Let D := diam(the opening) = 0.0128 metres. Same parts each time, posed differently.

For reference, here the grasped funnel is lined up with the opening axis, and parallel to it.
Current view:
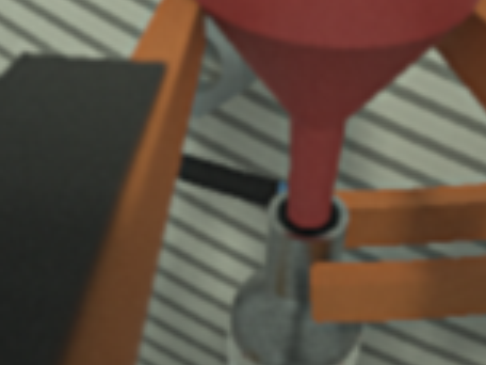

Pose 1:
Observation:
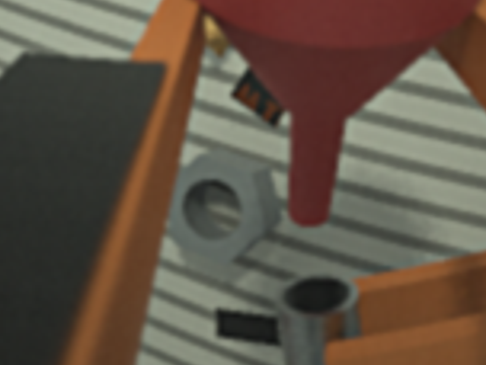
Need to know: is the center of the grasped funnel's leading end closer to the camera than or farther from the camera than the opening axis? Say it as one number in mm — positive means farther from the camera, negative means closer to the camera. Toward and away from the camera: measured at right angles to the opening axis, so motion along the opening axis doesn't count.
10.9

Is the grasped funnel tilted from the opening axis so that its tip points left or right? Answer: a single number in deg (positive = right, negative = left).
-9

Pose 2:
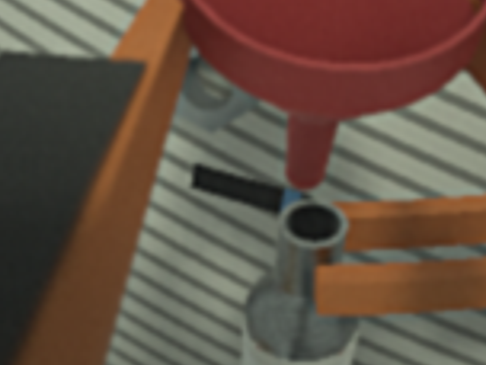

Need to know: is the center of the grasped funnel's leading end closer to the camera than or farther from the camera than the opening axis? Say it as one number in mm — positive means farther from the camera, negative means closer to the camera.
-4.1

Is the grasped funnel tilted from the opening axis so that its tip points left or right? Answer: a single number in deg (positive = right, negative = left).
-2

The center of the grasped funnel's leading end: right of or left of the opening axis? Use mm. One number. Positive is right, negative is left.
-3.0
